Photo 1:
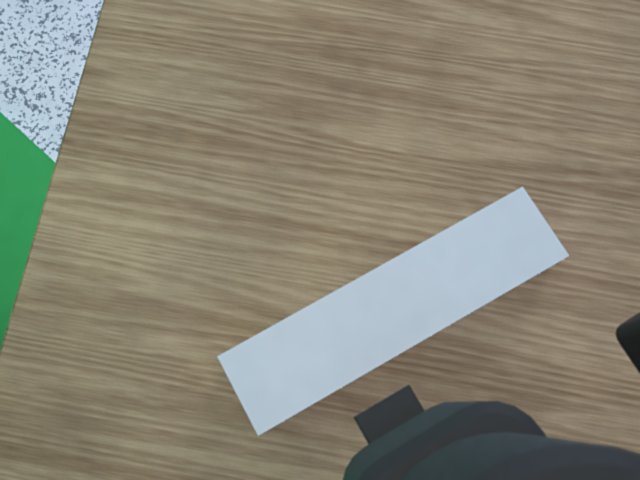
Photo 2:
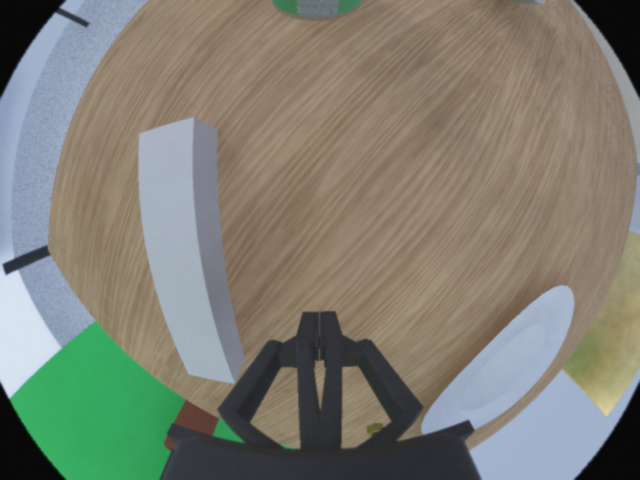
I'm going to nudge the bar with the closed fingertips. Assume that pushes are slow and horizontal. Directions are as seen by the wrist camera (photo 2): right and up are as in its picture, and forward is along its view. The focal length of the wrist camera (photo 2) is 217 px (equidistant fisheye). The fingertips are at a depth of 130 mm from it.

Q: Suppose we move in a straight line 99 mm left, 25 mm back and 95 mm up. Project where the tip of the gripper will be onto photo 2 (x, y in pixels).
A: (160, 166)

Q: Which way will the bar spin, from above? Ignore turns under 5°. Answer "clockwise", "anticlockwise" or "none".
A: anticlockwise
